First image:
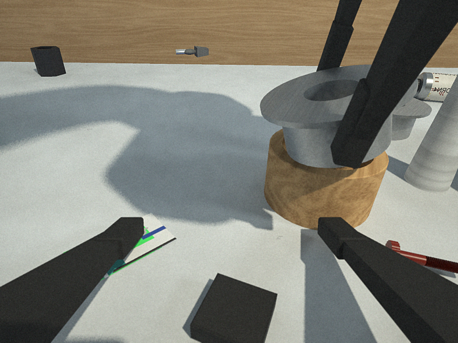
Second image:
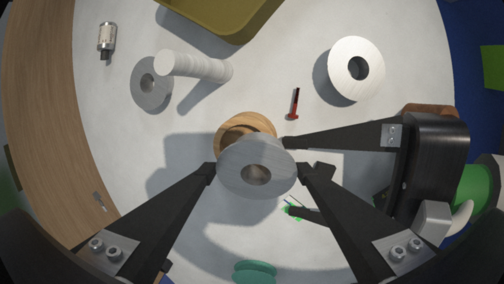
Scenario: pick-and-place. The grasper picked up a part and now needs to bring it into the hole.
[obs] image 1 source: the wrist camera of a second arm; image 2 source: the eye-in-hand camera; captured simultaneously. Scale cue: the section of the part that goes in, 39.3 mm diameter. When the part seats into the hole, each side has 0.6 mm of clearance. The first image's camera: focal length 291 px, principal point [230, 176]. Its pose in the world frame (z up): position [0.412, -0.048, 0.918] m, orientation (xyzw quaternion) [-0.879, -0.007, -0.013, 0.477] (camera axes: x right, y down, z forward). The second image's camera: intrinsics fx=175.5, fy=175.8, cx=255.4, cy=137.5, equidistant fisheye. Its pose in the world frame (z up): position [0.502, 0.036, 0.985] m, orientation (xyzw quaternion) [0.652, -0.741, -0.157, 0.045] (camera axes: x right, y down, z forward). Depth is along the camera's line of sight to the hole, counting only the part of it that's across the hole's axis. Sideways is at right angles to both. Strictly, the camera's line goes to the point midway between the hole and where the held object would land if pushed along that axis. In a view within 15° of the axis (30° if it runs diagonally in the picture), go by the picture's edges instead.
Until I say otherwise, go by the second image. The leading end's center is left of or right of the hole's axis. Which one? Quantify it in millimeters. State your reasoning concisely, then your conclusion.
Leading end at [258, 154], hole at [243, 149]
Gap along the axis ≈ 9.4 mm
Pushed straight in, it lands at [260, 150]
Its miss has a component of 15.4 px right
Scale that way ≈ 1.27 px/mm
Offset = 15.4 / 1.27 = 12.1 mm
Answer: right, 12.1 mm
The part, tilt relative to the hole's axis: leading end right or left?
left
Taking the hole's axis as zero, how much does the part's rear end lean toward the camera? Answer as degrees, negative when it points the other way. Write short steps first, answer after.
If it were straight, the part would be seen about 24° from end-on
It's seen about 39° from end-on
Its rear end leans 39 - 24 = 15° away from the camera, so its leading end points toward the camera
Answer: -15
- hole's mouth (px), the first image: [326, 146]
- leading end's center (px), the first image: [335, 140]
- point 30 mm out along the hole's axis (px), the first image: [342, 79]
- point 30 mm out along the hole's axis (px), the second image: [234, 165]
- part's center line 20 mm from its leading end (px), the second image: [256, 174]
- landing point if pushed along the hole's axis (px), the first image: [330, 160]
